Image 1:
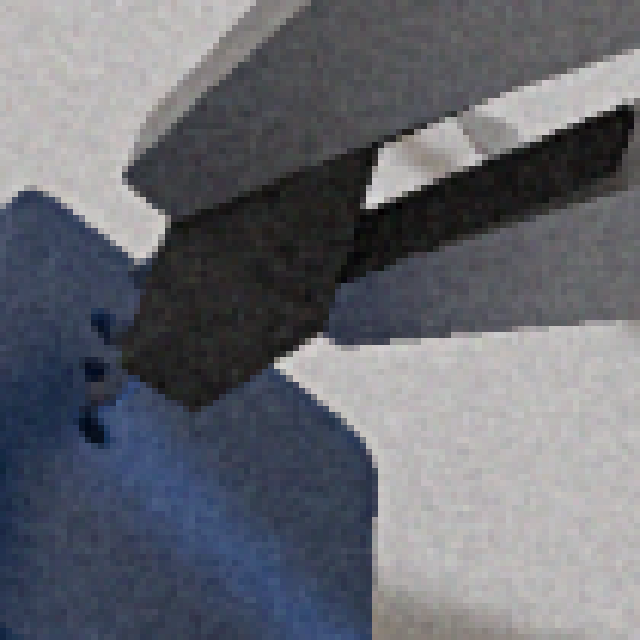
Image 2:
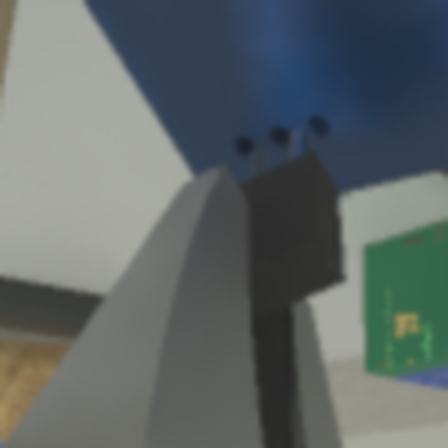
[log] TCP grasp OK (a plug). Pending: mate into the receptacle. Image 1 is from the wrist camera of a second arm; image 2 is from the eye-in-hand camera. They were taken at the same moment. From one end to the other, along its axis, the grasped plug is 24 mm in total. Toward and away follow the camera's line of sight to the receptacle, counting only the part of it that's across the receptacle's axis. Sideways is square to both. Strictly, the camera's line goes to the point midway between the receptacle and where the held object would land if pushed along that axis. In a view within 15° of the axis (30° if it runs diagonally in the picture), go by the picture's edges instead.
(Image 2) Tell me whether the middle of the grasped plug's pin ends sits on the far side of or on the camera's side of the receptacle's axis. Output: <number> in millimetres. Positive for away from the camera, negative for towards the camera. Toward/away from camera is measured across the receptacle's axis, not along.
2
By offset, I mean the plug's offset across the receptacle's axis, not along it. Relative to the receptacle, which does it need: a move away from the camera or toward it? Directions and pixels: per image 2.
toward
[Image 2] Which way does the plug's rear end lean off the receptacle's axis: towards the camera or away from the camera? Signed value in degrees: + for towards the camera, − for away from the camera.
11
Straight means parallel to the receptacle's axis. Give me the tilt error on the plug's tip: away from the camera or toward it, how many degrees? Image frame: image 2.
Away from the camera, 11°
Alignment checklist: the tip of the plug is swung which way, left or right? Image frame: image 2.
left
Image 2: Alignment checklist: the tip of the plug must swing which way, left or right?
right
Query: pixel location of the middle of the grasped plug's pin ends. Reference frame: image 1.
(120, 336)
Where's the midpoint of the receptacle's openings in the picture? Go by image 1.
(100, 376)
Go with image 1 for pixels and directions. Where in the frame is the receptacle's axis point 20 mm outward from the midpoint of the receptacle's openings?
(311, 213)
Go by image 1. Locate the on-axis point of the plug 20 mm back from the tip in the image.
(287, 223)
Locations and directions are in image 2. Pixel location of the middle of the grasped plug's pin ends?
(259, 154)
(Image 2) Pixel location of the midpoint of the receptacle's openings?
(280, 137)
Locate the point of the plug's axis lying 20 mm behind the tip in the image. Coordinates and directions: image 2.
(258, 270)
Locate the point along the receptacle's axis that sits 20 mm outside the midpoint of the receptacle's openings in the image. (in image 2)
(214, 251)
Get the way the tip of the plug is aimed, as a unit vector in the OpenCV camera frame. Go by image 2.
[0.01, -0.58, 0.81]
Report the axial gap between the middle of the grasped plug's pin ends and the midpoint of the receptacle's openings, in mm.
2 mm
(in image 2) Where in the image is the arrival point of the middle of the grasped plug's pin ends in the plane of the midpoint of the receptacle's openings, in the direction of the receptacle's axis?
(266, 143)
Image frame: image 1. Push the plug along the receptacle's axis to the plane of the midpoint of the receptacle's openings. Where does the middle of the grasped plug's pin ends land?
(99, 353)
